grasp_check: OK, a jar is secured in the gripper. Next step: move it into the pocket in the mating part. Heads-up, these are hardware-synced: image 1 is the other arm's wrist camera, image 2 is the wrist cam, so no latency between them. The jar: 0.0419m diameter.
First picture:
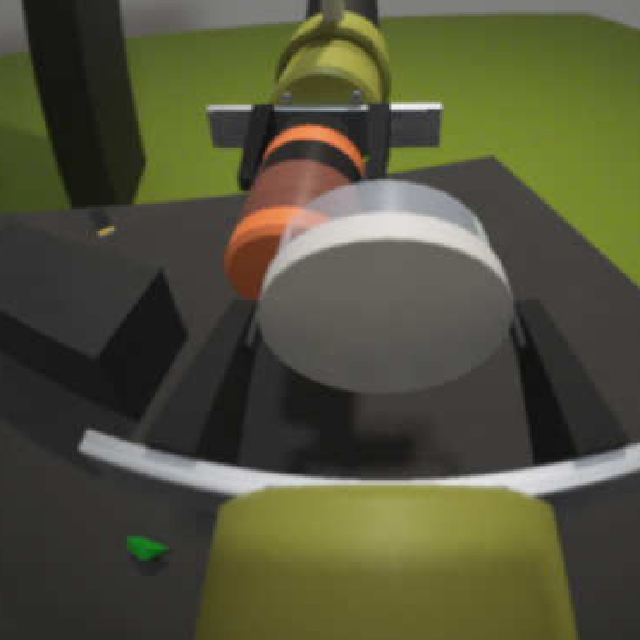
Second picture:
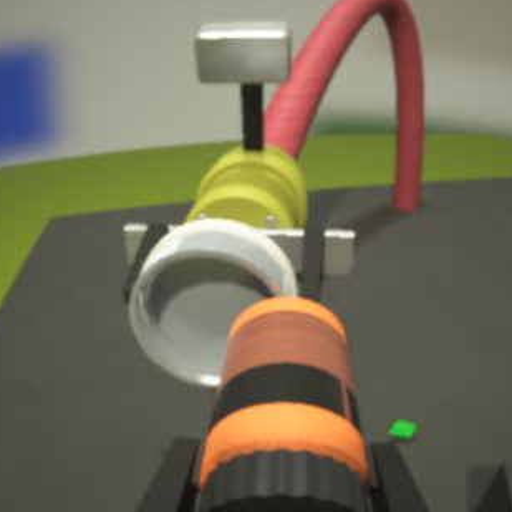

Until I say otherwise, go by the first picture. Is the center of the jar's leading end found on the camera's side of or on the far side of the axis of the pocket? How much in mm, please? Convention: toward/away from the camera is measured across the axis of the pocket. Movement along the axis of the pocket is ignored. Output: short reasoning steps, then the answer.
The first picture: leading end at [290, 281], pocket at [384, 266]
The second picture: leading end at [287, 344], pocket at [209, 325]
Let g be the gap along the axis, d the offset away from the first picture's camera, and s the offset to the right in the first picture
s ≈ -26.7 mm
In the first picture it looks -4.5 mm out along the axis: 0.7 g - 0.71 d - 0.11 s = -4.5
In the second picture it looks -1.5 mm out along the axis: 0.58 g + 0.74 d + 0.35 s = -1.5
Solving: g = 0.1 mm, d = 10.5 mm
So: far side, 10.5 mm

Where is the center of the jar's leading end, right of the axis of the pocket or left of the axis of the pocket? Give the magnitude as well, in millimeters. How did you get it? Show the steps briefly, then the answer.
Leading end at [290, 281], pocket at [384, 266]
Gap along the axis ≈ 0.2 mm
Pushed straight in, it lands at [290, 282]
Its miss has a component of 92.2 px left
Scale that way ≈ 3.45 px/mm
Offset = 92.2 / 3.45 = 26.7 mm
So: left, 26.7 mm

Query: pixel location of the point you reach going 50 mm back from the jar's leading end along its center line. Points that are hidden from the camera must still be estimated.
[309, 188]

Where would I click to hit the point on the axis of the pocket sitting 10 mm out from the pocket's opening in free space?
[383, 243]

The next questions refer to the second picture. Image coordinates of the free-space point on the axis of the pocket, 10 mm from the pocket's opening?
[204, 342]

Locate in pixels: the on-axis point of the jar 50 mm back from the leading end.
[285, 452]

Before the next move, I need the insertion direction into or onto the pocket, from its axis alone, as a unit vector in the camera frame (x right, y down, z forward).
[0.01, -0.38, 0.93]

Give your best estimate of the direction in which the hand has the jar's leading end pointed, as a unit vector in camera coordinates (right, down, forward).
[0.01, -0.38, 0.93]

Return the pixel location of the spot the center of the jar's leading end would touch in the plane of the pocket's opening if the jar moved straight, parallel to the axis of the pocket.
[287, 344]

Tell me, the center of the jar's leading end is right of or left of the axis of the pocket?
right

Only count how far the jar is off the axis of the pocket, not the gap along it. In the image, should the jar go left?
Yes
